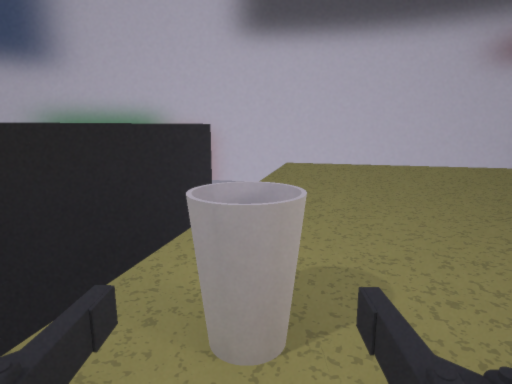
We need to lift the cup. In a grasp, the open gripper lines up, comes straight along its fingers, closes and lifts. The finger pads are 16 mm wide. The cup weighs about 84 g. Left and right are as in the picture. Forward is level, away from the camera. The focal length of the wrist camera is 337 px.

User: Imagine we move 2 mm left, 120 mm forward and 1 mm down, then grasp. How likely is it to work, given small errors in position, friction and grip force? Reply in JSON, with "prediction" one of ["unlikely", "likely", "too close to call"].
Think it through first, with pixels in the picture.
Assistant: Open fingertips: (180, 220) and (306, 220)
Their height above the table: 90 mm
Way in: clear.
The fingers overlap it by 51 mm from their tips.
Width at the pads: 77 mm
Once gripped, the pads press on it about 5° from head-on.
Weight: about 84 g
Center of mass: (247, 271)
The pads can hold that.
Answer: {"prediction": "likely"}
